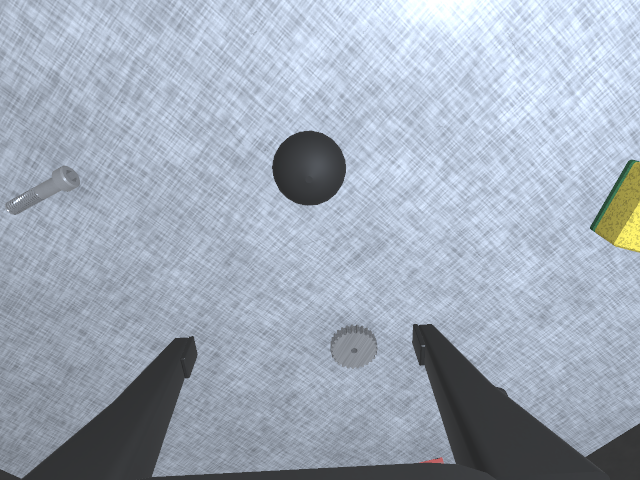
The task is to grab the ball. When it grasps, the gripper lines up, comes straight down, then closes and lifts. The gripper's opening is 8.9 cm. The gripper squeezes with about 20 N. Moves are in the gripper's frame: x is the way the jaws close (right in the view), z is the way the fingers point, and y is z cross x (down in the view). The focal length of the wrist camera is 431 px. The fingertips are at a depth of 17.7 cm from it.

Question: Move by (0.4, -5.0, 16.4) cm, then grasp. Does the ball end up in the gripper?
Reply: No.

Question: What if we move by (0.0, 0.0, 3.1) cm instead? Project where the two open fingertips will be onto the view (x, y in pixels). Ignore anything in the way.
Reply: (211, 302) and (398, 292)

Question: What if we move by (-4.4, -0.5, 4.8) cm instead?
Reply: (131, 281) and (306, 271)
